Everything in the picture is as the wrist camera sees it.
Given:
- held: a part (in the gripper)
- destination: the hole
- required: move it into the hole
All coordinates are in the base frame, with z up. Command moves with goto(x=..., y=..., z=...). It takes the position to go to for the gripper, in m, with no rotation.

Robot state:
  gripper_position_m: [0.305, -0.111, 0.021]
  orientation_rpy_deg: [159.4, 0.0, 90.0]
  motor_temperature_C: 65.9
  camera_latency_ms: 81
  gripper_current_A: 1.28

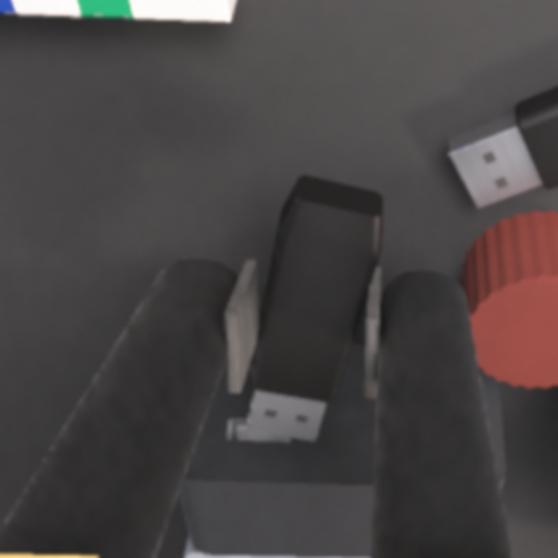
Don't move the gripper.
goto(x=0.305, y=-0.111, z=0.021)
